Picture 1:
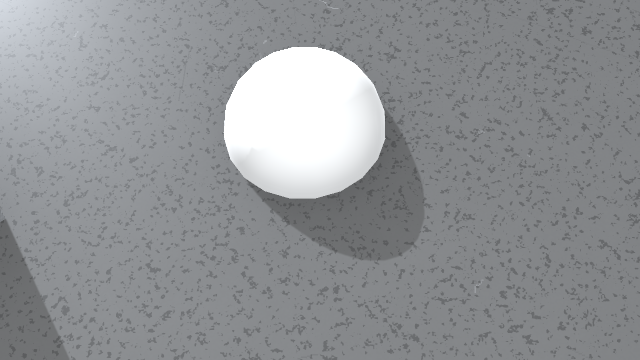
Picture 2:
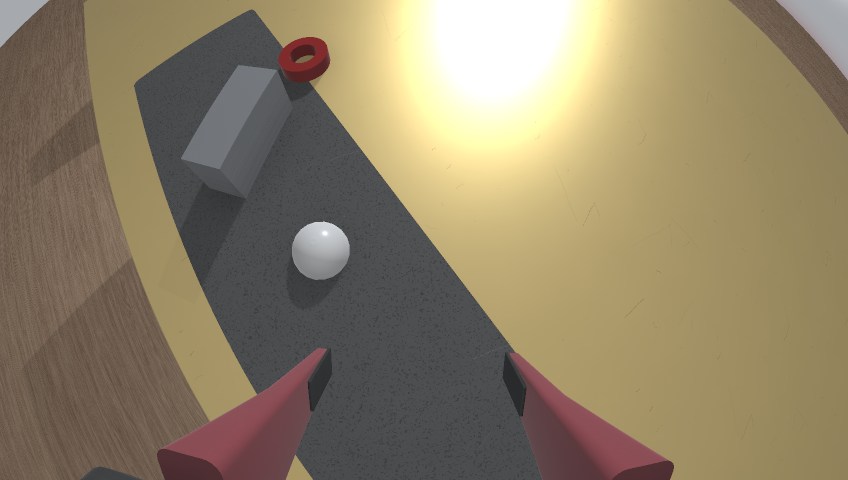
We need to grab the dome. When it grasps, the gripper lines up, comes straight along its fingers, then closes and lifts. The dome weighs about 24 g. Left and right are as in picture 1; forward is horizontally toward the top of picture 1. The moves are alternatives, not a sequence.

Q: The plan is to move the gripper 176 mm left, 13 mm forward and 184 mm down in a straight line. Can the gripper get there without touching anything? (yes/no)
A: no

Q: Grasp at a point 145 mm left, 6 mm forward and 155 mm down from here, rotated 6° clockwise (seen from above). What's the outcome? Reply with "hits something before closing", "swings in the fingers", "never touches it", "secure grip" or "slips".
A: slips

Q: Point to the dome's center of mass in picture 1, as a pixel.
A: [303, 111]

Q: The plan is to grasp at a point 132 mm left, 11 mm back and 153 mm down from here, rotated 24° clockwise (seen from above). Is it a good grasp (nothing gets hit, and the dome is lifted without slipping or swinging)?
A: No

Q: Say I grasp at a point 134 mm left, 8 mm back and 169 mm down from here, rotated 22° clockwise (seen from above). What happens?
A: It's held firmly, and lifts cleanly.
